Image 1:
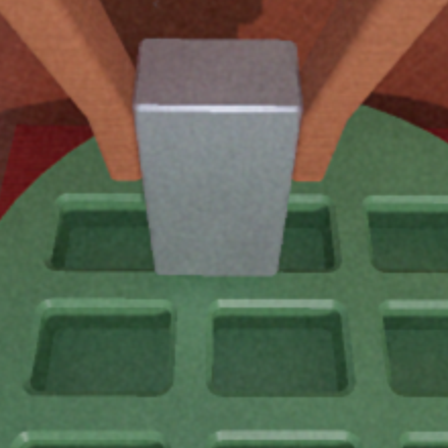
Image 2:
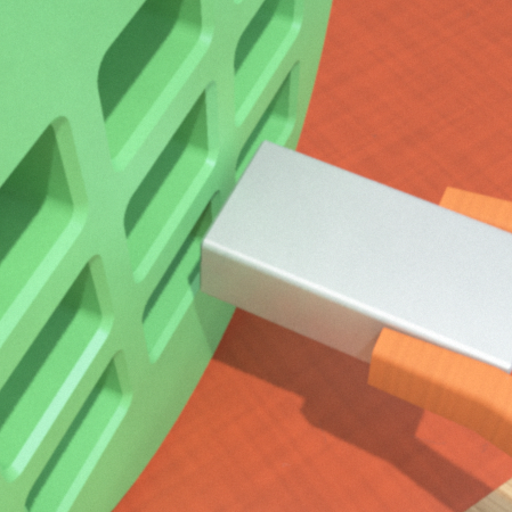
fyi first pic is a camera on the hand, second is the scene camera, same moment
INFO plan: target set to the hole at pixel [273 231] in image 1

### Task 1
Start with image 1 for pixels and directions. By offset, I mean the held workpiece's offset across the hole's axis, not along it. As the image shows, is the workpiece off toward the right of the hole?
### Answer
No

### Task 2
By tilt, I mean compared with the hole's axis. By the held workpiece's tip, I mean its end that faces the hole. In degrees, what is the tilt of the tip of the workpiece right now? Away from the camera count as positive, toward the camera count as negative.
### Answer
-4°

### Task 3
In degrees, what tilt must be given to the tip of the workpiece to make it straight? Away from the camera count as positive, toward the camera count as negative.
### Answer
+4°

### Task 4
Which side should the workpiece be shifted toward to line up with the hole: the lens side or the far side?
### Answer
the far side

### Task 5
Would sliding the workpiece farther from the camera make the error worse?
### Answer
No

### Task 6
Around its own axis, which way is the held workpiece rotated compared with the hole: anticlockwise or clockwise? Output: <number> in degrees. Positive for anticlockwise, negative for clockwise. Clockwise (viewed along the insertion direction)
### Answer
0

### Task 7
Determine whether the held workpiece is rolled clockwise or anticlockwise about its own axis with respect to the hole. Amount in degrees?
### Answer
0°

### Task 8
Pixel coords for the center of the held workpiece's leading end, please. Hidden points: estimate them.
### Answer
(216, 243)

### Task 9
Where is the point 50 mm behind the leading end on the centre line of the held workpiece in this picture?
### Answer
(217, 149)

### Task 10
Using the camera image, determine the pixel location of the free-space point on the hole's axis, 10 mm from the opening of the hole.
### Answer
(275, 217)

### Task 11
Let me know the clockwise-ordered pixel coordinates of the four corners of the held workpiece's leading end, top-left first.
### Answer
(161, 214), (271, 215), (274, 274), (157, 273)

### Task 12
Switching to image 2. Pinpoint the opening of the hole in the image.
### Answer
(185, 277)

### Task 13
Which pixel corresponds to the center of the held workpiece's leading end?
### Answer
(230, 215)

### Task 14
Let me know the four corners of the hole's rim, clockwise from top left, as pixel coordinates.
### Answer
(217, 192), (219, 249), (154, 360), (144, 310)

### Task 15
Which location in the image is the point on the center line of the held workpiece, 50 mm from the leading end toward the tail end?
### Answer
(405, 285)

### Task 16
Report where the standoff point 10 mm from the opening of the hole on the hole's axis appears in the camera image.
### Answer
(219, 290)

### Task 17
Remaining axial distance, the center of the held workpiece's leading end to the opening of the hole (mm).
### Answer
4.2 mm

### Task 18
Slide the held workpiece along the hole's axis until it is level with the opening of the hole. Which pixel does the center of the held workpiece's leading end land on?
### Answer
(216, 209)

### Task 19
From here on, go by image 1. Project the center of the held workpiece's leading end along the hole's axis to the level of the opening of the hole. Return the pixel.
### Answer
(216, 249)

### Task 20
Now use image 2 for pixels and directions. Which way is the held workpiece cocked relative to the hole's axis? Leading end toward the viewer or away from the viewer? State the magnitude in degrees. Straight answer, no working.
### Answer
Toward, 3°

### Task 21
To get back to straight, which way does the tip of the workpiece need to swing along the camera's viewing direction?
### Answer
Away from the camera
